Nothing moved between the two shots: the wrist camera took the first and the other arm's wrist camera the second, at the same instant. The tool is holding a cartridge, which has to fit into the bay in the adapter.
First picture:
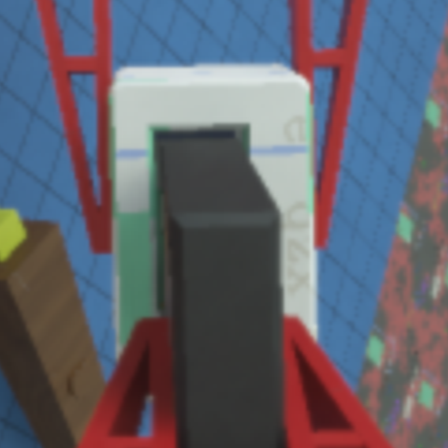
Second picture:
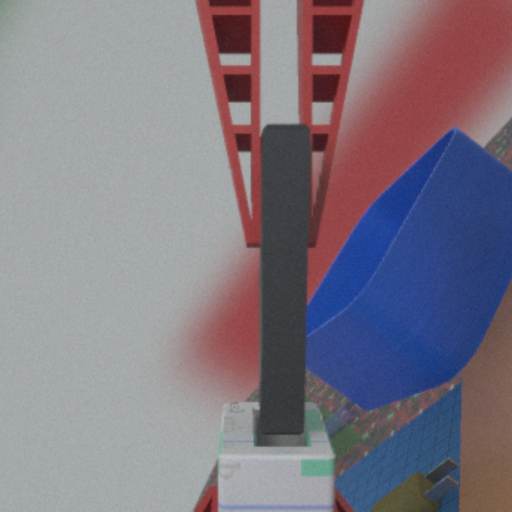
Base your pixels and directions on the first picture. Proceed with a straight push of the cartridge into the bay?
Yes. It's lined up and straight, so guide it straight in.
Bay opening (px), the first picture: (201, 246)
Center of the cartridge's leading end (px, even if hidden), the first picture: (202, 248)
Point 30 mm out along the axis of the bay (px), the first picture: (211, 290)
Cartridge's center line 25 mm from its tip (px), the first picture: (210, 284)
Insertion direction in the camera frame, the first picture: [0.01, 0.00, 1.00]
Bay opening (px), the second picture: (279, 424)
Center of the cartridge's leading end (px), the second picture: (279, 417)
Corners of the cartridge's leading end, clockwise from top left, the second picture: (262, 402), (291, 402), (299, 435), (265, 435)
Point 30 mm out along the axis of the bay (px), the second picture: (281, 303)
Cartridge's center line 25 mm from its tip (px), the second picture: (280, 316)
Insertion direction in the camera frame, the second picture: [0.00, 0.97, 0.22]
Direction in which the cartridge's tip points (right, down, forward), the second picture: [0.00, 0.97, 0.22]
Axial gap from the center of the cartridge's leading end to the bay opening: 1.8 mm
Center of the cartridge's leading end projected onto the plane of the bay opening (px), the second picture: (279, 424)
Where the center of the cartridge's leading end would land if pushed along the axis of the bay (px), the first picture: (201, 246)
